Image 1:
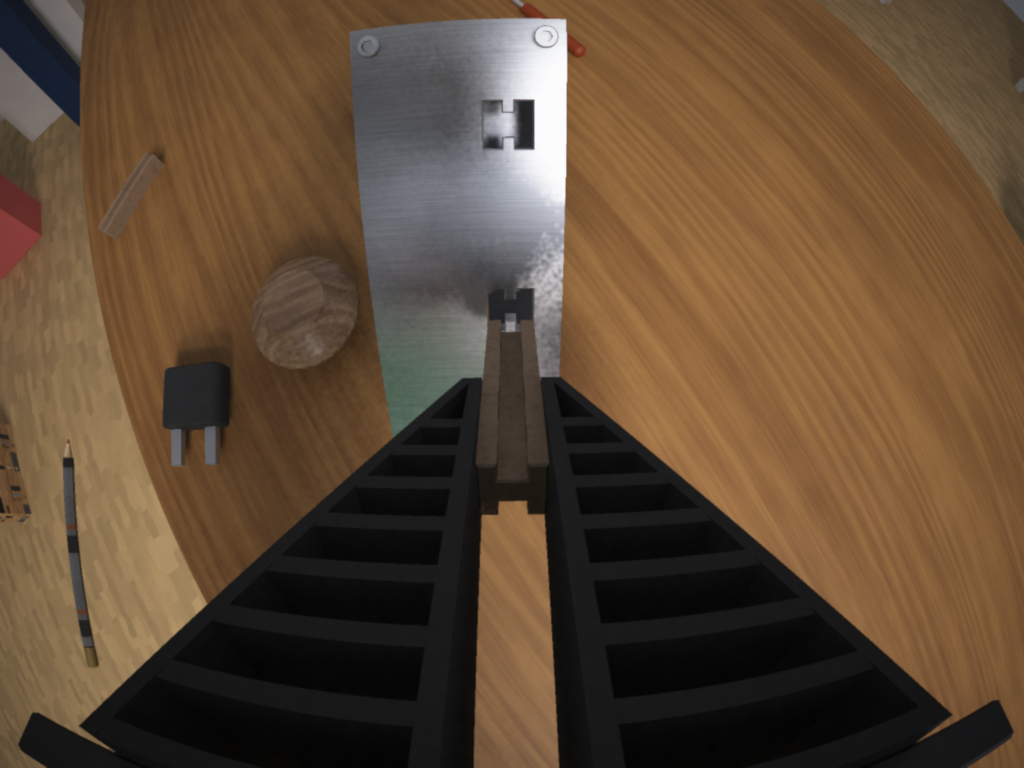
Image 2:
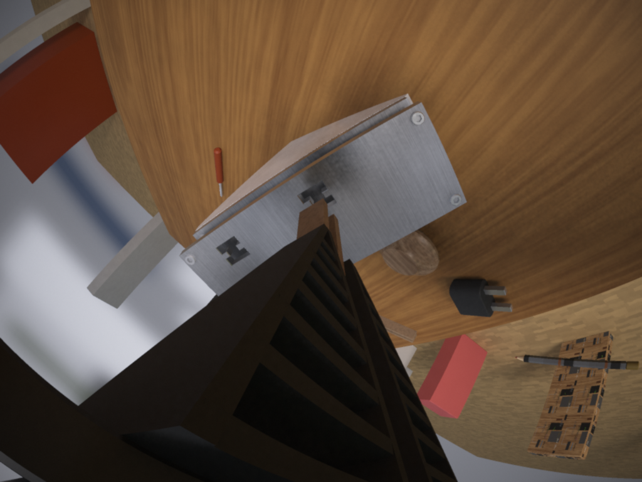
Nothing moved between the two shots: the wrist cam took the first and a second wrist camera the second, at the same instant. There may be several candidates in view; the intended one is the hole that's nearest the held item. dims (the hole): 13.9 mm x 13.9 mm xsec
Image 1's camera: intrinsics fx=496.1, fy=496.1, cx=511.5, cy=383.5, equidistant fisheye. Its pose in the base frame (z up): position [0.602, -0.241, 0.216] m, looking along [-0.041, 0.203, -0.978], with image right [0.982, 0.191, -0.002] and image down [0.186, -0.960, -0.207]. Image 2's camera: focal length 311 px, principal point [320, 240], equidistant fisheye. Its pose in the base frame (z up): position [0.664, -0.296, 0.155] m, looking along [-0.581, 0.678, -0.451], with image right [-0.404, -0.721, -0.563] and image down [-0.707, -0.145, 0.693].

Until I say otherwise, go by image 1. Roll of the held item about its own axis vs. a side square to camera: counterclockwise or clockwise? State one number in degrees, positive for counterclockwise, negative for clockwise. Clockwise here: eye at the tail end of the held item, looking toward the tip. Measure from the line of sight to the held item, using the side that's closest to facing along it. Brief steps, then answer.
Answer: Across its tip, its midline runs from [490, 340] to [531, 339]
Square to the camera, that would run from [490, 340] to [531, 339]
So it's rolled about 0°
Answer: 0
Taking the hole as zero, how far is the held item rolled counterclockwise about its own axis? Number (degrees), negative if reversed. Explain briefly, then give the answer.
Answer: Across its tip, its midline runs from [490, 340] to [531, 339]
Matched to the hole, that would run from [490, 340] to [531, 339]
So it's rolled about 0°
Answer: 0
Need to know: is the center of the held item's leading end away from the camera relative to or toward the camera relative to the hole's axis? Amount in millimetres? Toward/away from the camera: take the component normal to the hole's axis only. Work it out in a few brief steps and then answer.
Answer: Image 1: tip at [511, 339], hole at [510, 310]
Image 2: tip at [318, 215], hole at [317, 199]
Let g be the gap along the axis, d the offset away from image 1's camera, and s the offset to the right in image 1
s ≈ 0.1 mm
In image 1 it looks 8.0 mm out along the axis: 0.38 g + 0.93 d = 8.0
In image 2 it looks 7.1 mm out along the axis: 0.39 g - 0.51 d - 0.77 s = 7.1
Solving: g = 19.3 mm, d = 0.7 mm
Answer: Away, 0.7 mm
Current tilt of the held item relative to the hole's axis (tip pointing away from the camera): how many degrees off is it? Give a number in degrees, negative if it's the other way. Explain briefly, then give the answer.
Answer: If it were straight, the held item would be seen about 26° from end-on
It's seen about 26° from end-on
Its tail end leans 26 - 26 = 0°
Answer: 0
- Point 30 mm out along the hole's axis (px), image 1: [511, 355]
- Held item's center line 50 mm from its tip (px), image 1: [512, 456]
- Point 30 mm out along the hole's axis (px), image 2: [317, 228]
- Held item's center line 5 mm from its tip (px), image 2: [318, 220]
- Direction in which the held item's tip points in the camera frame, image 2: [-0.01, -0.51, 0.86]
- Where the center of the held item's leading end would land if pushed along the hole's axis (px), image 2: [318, 198]
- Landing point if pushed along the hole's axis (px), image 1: [510, 312]
